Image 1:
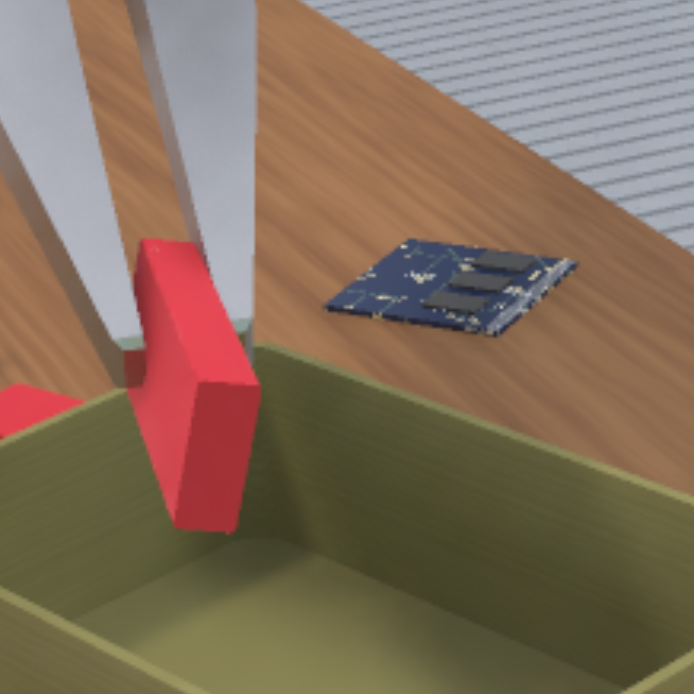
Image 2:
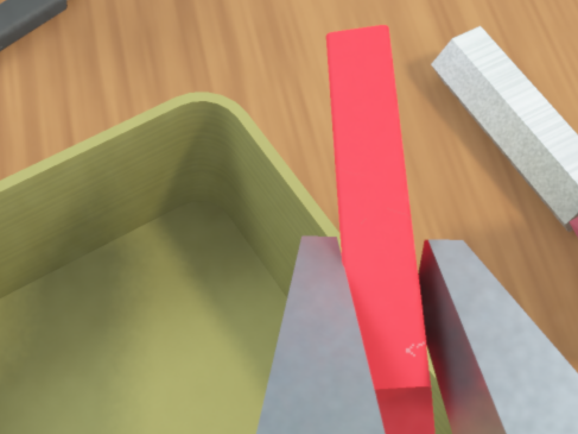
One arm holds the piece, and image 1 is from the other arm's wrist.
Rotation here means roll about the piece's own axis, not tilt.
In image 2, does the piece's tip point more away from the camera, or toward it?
away
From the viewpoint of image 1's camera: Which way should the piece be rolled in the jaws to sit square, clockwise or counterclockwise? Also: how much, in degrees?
counterclockwise, 15°
